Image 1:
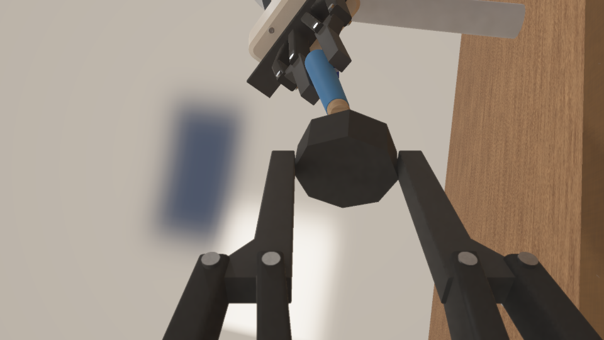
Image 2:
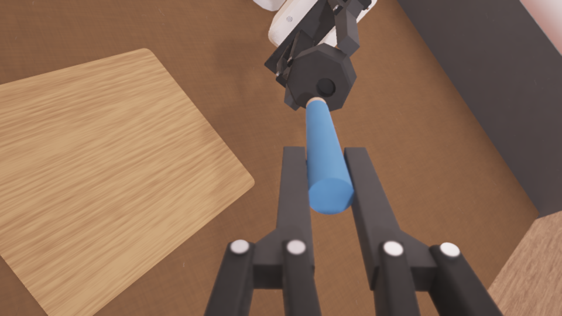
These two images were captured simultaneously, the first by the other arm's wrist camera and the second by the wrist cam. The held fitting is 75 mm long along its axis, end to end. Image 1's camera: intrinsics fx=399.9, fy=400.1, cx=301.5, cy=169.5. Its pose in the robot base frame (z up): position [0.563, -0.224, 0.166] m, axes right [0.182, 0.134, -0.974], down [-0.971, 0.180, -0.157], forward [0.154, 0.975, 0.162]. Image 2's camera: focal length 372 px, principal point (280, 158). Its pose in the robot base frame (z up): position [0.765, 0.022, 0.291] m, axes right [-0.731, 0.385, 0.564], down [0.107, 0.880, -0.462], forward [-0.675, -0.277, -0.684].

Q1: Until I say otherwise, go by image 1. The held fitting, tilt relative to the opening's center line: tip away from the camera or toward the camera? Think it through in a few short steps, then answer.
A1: Tip at (340, 114)
50 mm back along its center line: (323, 76)
If it were straight, that would be at (345, 55)
The difference has a component of 19.3 px away from the camera
At about 1.59 px/mm, that's 19.3 / 1.59 = 12.1 mm
Its rear end leans asin(12.1 / 50) = 14° that way, so its tip points toward the camera
So: Toward
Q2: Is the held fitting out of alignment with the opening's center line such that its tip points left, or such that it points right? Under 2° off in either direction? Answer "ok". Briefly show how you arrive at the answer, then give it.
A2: Tip at (340, 114)
50 mm back along its center line: (323, 76)
If it were straight, that would be at (345, 55)
The difference has a component of 19.9 px left
At about 1.82 px/mm, that's 19.9 / 1.82 = 10.9 mm
Its rear end leans asin(10.9 / 50) = 13° that way, so its tip points right
So: Right
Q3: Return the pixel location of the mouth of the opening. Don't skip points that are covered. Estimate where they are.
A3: (340, 153)
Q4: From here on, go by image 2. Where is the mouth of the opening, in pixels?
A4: (325, 87)
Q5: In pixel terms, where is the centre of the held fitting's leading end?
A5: (316, 105)
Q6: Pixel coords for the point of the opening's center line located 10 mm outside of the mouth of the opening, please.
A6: (321, 94)
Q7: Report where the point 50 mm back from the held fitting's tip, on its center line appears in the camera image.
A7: (324, 157)
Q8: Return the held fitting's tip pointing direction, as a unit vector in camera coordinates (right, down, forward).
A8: [0.01, -0.54, 0.84]
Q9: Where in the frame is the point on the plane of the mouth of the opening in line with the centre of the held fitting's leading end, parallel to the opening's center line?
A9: (328, 86)
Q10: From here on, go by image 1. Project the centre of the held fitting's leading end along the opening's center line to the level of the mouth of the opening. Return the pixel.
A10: (336, 154)
